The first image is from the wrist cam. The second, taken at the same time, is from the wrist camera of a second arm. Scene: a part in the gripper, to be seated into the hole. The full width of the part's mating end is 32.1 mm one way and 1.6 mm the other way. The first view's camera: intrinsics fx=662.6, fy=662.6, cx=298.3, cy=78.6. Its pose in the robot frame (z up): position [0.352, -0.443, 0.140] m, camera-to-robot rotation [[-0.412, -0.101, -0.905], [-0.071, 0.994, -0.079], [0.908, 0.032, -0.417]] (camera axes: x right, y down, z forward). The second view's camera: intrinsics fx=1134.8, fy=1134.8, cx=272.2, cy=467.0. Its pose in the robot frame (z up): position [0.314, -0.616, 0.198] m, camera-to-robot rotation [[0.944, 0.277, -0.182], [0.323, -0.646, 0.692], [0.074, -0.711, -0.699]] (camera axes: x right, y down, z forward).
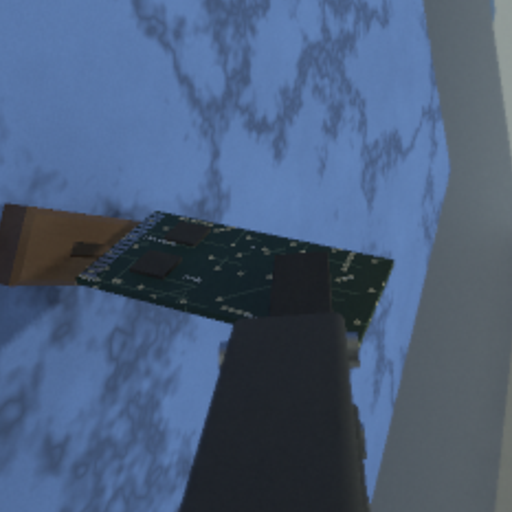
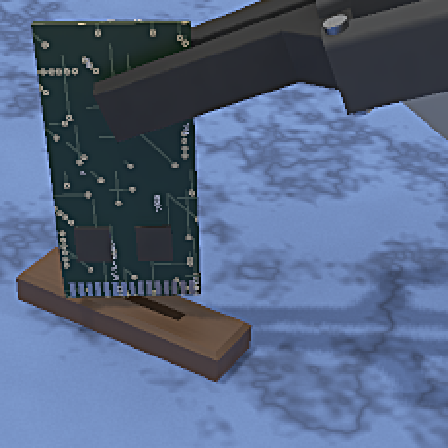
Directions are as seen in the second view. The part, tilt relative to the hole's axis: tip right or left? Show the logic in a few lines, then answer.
Tip at [133, 295]
50 mm back along its center line: [116, 87]
If it were straight, that would be at [130, 98]
The difference has a component of 14.0 px left
At about 4.82 px/mm, that's 14.0 / 4.82 = 2.9 mm
Its back end leans asin(2.9 / 50) = 3° that way, so its tip points right
Final answer: right
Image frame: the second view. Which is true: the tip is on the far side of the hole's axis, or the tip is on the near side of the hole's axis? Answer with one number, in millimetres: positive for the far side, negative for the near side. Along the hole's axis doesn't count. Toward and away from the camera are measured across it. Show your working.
The second view: tip at [133, 295], hole at [123, 293]
The first view: tip at [118, 243], hole at [119, 252]
Let g be the gap along the axis, d the offset away from the second view's camera, and s the offset to the right in the second view
s ≈ 2.4 mm
In the second view it looks -0.4 mm out along the axis: 0.81 g + 0.59 d = -0.4
In the first view it looks -1.9 mm across the axis (down is positive): 0.78 d + 0.62 s = -1.9
Solving: g = 2.7 mm, d = -4.3 mm
Final answer: -4.3
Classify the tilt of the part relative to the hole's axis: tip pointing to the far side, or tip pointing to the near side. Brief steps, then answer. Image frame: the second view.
If it were straight, the part would be seen about 54° from end-on
It's seen about 60° from end-on
Its back end leans 60 - 54 = 6° to the far side, so its tip points to the near side
Final answer: near side
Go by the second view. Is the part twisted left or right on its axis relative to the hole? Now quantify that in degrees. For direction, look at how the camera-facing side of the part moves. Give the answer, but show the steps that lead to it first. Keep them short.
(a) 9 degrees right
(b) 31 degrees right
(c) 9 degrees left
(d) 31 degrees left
Across its tip, its midline runs from [65, 296] to [200, 293]
Matched to the hole, that would run from [78, 278] to [190, 312]
So it's rolled about 31° right
Final answer: b
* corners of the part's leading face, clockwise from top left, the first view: [74, 277], [154, 210], [155, 215], [75, 283]
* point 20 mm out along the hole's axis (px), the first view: [187, 264]
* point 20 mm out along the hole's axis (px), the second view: [121, 222]
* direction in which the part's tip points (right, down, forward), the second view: [-0.01, 0.78, 0.63]
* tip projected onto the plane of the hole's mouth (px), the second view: [133, 304]
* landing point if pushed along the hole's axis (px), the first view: [109, 242]
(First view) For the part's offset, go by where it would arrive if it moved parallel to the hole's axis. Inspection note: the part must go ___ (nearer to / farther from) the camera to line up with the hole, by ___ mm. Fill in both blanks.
Farther from, 4.6 mm
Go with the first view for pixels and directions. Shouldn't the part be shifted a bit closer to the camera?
No
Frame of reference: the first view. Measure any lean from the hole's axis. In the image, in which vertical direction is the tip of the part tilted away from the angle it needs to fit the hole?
Up
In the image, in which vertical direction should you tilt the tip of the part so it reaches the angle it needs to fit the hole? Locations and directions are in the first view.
Down
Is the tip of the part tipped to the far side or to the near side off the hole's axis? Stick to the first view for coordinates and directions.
near side
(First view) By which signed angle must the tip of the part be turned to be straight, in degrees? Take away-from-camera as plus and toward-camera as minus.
+6°
